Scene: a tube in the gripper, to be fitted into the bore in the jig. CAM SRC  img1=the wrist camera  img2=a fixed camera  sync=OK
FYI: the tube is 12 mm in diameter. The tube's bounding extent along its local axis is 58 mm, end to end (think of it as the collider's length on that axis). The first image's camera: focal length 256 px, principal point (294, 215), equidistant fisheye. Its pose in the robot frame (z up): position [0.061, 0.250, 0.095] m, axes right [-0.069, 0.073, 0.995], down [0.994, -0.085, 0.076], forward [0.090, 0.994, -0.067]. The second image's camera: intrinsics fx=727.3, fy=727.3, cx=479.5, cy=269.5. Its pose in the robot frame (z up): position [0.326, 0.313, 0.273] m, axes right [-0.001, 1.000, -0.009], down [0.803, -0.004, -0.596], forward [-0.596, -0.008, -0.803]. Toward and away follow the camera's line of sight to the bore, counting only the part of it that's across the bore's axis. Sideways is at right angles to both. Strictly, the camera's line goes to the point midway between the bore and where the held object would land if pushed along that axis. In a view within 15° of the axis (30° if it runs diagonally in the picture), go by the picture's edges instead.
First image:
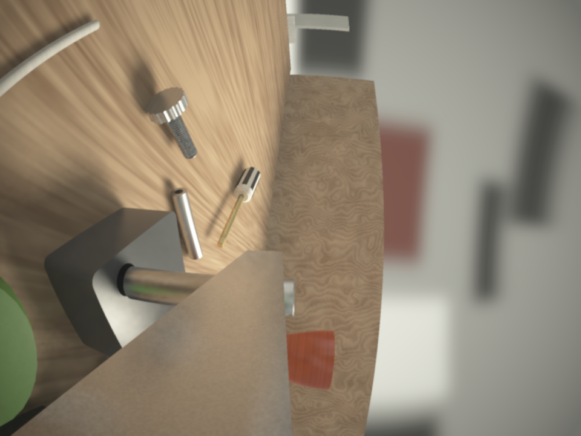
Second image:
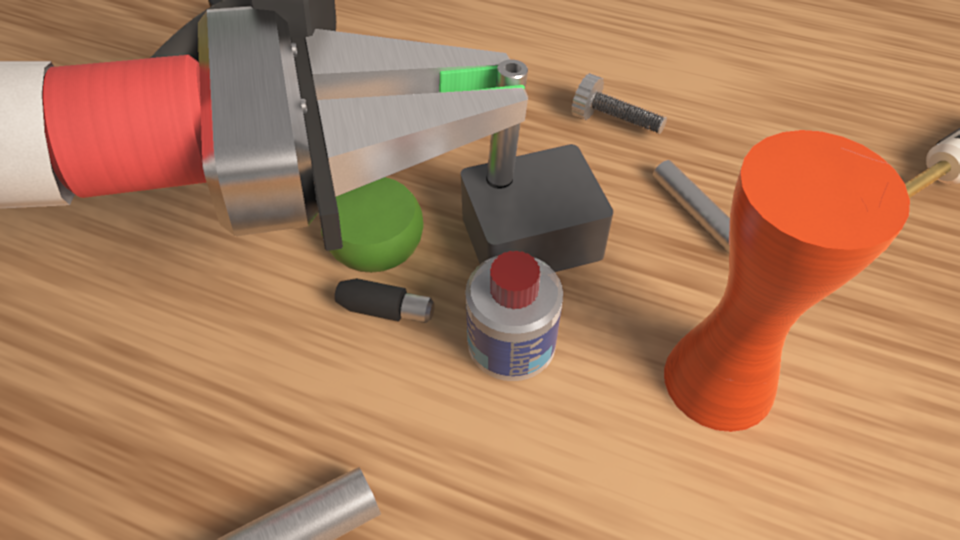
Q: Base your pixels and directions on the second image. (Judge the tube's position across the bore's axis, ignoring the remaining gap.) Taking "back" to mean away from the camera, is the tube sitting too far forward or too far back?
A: too far forward
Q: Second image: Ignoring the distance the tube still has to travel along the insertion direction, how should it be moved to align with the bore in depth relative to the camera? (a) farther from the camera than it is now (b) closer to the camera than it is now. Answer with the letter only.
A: a
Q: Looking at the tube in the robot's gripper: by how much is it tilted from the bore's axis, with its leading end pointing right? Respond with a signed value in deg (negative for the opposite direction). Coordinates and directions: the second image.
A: -4
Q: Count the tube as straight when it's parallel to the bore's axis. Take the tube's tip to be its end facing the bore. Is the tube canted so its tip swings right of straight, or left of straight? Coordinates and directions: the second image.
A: Left
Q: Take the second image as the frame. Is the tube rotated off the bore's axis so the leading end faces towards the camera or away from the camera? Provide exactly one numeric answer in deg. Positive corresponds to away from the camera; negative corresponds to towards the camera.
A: -3
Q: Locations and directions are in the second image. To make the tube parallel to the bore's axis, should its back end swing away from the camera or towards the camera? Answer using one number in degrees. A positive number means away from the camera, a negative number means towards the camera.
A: -3
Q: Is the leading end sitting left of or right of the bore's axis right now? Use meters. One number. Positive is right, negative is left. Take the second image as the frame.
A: 0.000
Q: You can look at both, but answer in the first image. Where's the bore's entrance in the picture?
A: (127, 279)
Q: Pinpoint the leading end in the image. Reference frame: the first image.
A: (132, 282)
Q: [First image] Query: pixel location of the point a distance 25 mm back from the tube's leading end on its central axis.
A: (193, 290)
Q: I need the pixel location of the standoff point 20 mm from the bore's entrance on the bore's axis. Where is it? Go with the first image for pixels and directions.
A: (172, 290)
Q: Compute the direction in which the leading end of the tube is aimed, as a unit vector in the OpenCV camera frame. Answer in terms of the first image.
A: [-1.00, -0.02, 0.00]
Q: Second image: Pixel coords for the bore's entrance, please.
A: (499, 178)
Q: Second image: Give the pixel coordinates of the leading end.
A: (499, 176)
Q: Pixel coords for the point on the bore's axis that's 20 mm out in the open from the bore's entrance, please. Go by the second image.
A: (500, 146)
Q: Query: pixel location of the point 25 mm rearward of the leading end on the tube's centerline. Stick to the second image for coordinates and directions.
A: (505, 133)
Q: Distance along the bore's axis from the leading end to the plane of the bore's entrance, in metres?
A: 0.002 m
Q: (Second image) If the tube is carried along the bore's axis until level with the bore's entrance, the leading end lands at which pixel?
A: (499, 179)
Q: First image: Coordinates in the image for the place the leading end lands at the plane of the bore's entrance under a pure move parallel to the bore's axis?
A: (127, 281)
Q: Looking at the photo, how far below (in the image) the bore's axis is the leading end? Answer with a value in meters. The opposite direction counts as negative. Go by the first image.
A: 0.001
